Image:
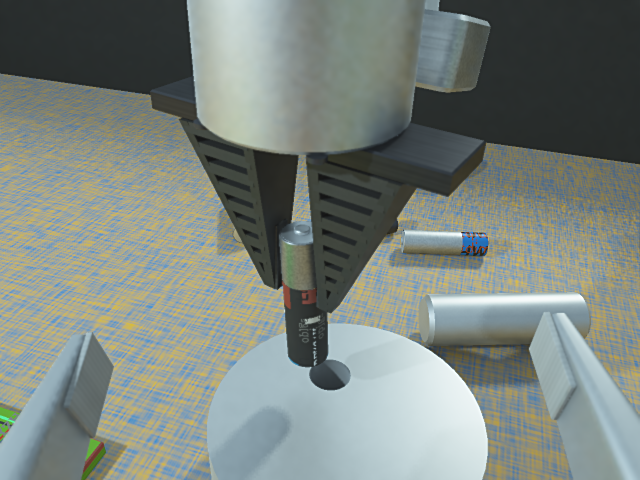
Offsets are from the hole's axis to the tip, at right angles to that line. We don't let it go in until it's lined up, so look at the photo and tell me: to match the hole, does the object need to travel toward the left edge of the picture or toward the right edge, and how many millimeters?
Toward the right edge, 8.2 mm
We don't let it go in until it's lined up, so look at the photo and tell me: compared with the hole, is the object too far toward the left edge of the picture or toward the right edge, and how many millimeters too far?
Toward the left edge, 8.2 mm
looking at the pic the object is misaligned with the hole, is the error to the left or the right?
to the left
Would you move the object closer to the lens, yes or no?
No
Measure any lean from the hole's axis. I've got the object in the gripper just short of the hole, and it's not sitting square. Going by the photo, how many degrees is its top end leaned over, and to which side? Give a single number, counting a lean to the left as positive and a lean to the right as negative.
3°
